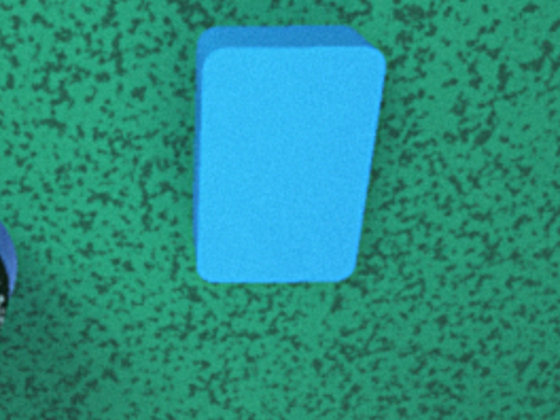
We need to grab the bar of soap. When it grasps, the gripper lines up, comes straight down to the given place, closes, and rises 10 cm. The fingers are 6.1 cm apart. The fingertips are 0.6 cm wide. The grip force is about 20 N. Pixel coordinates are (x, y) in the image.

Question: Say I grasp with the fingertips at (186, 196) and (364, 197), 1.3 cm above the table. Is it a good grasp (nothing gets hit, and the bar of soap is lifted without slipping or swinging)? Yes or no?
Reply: Yes
